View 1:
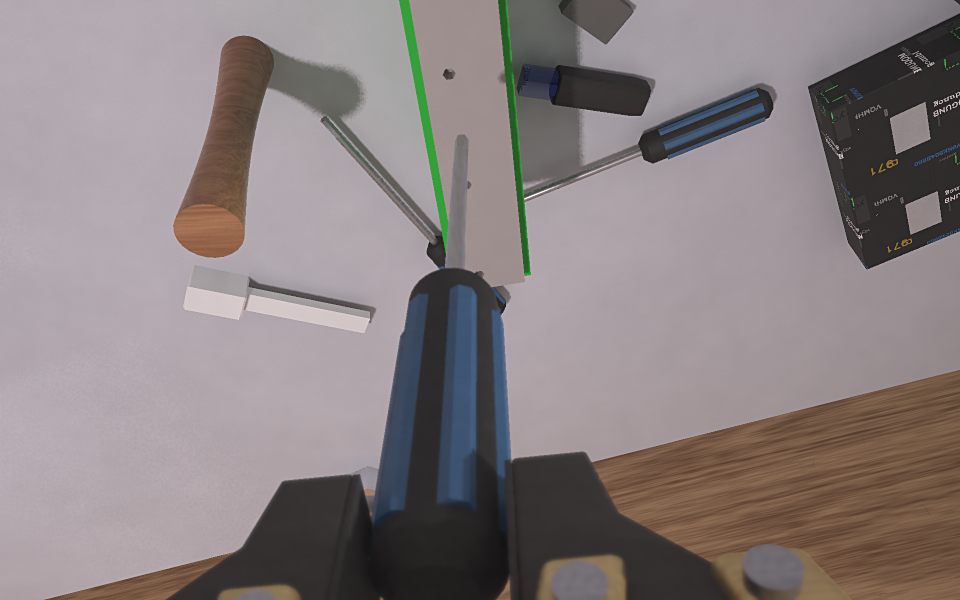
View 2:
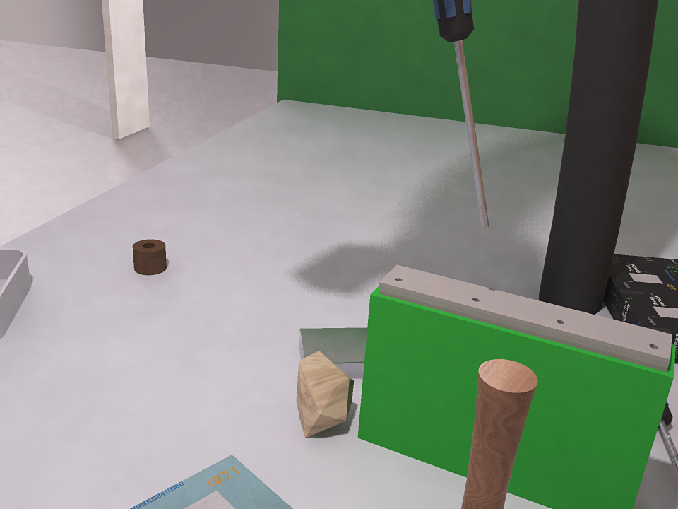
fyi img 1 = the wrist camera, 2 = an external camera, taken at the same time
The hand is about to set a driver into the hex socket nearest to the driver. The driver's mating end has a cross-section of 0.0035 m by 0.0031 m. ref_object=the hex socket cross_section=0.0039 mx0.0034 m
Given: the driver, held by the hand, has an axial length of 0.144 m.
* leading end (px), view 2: (485, 227)
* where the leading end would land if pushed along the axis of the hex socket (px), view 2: (473, 298)
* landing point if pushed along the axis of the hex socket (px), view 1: (450, 70)
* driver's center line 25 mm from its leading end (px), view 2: (477, 175)
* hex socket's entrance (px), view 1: (449, 74)
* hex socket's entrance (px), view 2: (475, 299)
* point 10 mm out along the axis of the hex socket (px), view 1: (451, 91)
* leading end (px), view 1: (461, 140)

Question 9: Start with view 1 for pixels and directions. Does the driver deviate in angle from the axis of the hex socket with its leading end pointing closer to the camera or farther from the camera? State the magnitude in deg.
15° farther

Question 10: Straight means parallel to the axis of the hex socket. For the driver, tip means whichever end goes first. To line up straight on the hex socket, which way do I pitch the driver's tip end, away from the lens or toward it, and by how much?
Toward the lens, 15°

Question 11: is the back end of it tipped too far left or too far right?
left
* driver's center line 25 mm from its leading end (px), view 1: (460, 173)

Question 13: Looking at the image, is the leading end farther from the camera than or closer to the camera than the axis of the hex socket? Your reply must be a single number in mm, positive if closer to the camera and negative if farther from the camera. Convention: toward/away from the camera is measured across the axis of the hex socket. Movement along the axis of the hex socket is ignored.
1.1
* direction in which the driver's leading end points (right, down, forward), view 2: [0.21, 0.91, 0.35]

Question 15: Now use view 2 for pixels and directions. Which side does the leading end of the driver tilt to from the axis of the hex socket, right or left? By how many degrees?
16° right

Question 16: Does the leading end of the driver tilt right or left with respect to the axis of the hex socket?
right
